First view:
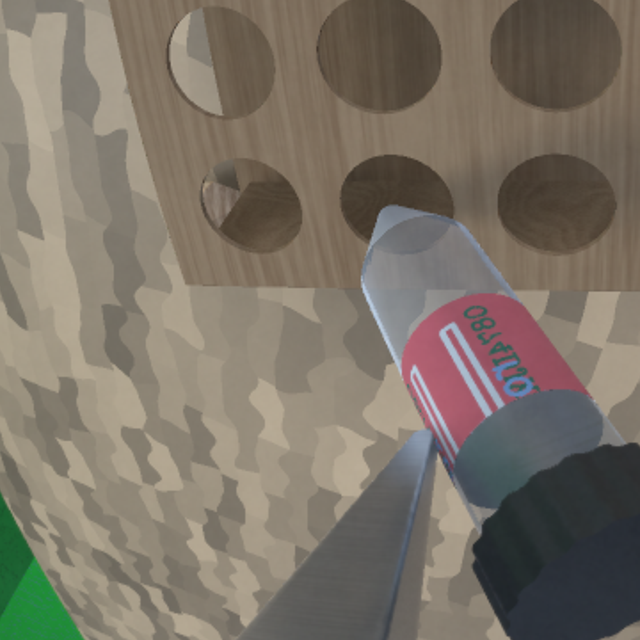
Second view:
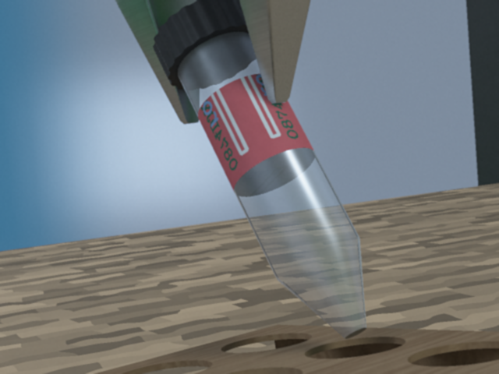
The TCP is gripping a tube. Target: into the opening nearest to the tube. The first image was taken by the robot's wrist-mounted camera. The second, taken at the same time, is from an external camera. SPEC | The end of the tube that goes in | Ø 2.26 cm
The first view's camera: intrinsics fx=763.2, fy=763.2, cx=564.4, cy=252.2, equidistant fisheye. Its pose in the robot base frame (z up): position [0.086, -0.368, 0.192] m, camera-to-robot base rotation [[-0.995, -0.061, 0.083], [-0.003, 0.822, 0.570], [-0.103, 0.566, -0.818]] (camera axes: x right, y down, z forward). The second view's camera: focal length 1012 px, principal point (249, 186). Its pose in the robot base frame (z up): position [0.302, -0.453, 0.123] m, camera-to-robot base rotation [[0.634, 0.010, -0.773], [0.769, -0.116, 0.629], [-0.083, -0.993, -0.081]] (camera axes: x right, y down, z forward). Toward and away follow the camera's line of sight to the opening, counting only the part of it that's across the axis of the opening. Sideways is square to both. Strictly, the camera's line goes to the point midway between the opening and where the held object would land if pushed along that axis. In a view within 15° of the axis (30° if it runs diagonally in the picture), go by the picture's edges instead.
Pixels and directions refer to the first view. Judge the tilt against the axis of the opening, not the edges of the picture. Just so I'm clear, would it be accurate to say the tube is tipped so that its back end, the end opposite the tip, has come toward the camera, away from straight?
Yes
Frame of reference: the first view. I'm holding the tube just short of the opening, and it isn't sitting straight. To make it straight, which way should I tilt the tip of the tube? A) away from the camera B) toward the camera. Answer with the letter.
B
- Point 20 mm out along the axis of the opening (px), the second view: (342, 263)
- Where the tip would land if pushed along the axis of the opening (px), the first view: (394, 208)
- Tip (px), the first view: (391, 217)
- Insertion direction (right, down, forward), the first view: [0.01, -0.57, 0.82]
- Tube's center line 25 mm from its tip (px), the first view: (429, 284)
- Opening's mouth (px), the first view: (396, 206)
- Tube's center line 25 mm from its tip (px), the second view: (309, 242)
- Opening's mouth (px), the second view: (354, 347)
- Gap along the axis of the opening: 3.3 mm
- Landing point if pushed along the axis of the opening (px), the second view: (357, 347)
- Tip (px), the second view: (355, 333)
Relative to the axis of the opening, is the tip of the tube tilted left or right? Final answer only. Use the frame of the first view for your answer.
Left
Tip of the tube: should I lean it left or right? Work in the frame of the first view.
Right.
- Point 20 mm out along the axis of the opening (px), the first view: (375, 263)
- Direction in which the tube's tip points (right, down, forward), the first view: [-0.45, -0.51, 0.74]
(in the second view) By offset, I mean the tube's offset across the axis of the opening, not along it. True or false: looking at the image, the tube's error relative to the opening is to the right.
True
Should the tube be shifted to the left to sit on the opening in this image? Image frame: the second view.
Yes
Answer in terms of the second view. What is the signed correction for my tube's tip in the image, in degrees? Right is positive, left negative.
-18°
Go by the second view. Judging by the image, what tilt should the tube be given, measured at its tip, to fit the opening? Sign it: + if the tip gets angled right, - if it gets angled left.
-18°
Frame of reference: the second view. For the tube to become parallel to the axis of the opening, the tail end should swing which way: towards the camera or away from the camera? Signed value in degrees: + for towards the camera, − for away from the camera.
20
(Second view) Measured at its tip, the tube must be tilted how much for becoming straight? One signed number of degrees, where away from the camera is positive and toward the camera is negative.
+20°
